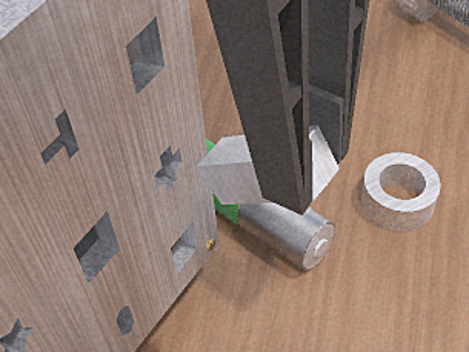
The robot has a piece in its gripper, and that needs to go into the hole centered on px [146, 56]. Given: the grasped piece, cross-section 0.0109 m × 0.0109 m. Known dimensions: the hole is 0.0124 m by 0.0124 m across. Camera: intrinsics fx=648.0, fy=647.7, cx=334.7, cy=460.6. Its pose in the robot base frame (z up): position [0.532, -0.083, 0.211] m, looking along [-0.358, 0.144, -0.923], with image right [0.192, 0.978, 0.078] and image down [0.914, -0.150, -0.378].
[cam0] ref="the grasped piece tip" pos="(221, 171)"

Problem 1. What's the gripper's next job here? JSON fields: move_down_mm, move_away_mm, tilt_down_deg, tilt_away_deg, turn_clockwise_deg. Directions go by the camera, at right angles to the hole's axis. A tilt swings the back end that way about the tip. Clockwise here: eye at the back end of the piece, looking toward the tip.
{"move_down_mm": -16.6, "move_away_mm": -4.0, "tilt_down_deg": 19, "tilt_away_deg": 30, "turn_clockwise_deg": 2}
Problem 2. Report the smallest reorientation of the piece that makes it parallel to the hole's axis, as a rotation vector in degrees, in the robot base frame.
[-27, 22, 5]
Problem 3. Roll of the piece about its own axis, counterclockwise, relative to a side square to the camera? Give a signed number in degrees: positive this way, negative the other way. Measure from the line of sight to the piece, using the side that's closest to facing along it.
33
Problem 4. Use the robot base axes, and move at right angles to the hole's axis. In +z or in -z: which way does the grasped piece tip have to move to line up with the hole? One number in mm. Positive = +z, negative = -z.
14.2
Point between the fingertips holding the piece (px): (306, 174)
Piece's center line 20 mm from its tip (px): (274, 167)
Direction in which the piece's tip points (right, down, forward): [-0.73, -0.24, 0.64]
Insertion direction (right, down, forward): [-0.88, -0.46, 0.12]
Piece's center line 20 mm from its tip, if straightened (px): (290, 204)
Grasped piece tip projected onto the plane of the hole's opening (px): (135, 130)
